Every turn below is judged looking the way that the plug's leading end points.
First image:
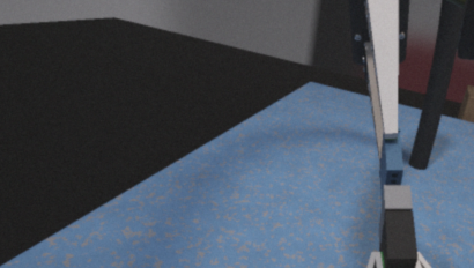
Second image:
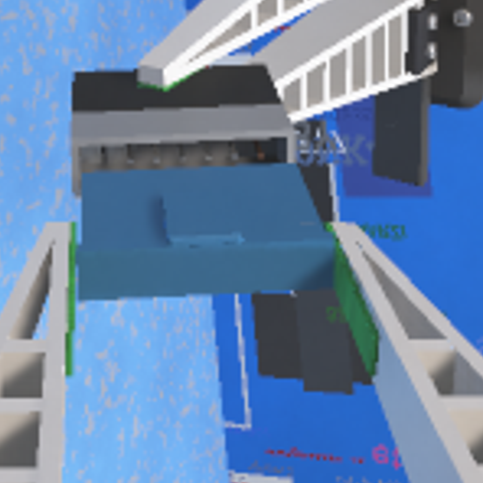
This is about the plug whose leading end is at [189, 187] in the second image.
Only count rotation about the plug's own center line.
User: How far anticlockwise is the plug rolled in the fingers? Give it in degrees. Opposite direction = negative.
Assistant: 3
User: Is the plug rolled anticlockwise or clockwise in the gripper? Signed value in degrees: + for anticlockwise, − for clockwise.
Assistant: 3
